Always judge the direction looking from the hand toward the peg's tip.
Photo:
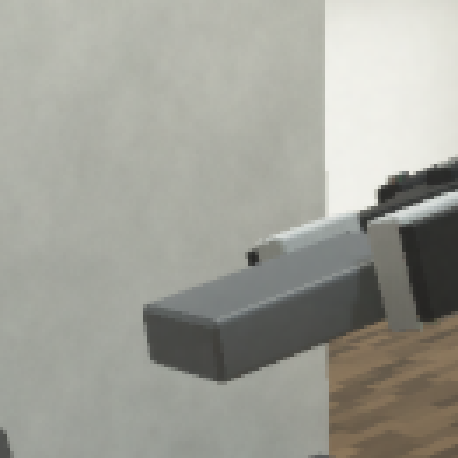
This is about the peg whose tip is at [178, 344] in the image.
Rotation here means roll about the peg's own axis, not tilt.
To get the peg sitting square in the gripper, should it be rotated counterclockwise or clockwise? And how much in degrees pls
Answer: clockwise, 11 degrees
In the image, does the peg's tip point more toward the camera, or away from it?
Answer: toward
